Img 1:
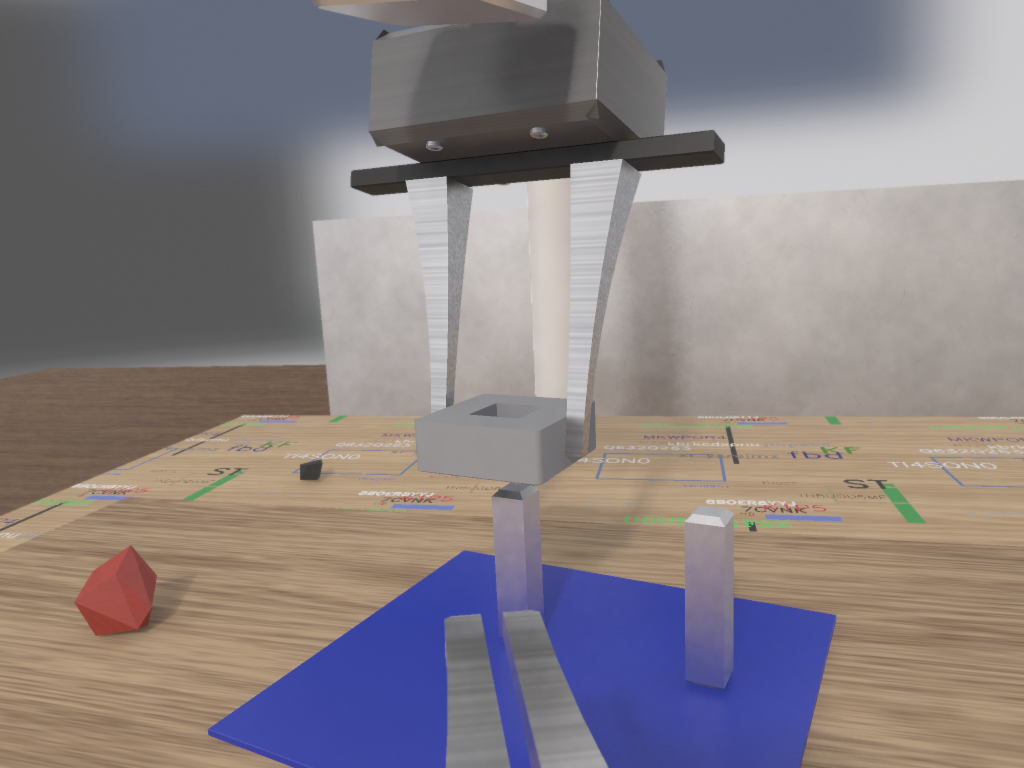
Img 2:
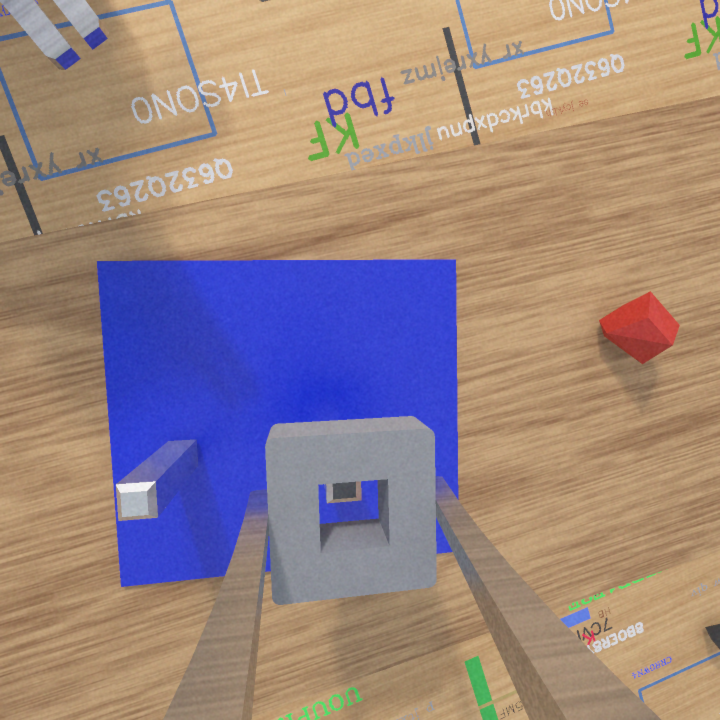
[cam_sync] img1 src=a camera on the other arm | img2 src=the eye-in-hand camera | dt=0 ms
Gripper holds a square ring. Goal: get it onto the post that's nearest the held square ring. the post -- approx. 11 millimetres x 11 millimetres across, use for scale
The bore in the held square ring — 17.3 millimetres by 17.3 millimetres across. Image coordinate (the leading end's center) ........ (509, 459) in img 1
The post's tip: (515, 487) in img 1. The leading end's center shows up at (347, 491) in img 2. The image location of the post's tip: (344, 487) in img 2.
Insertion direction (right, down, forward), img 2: [-0.14, -0.07, 0.99]
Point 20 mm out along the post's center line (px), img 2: (352, 516)
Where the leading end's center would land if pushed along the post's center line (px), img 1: (511, 489)
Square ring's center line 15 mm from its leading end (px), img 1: (507, 411)
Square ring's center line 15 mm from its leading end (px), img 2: (354, 515)
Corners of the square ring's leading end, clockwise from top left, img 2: (269, 423), (417, 415), (420, 554), (276, 569)
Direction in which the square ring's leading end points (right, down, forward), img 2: [-0.14, -0.07, 0.99]
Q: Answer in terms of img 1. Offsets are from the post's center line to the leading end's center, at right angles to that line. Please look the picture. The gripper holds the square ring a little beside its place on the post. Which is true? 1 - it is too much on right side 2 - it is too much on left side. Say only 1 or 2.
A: 2
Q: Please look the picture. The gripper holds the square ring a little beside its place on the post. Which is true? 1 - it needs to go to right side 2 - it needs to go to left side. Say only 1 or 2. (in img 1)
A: 1
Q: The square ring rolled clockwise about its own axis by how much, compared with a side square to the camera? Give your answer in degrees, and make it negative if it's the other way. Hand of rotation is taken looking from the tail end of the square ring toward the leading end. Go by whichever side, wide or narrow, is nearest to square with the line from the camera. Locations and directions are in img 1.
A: 29
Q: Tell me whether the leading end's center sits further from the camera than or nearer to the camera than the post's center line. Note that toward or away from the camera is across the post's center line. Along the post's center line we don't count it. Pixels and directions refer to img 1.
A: Nearer
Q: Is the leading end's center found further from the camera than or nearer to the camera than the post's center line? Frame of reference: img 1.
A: Nearer
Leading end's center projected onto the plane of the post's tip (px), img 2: (344, 479)
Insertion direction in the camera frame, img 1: [0.05, 0.98, 0.18]
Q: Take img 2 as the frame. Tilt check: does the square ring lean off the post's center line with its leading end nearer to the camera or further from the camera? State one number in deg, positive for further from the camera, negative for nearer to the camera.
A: 0
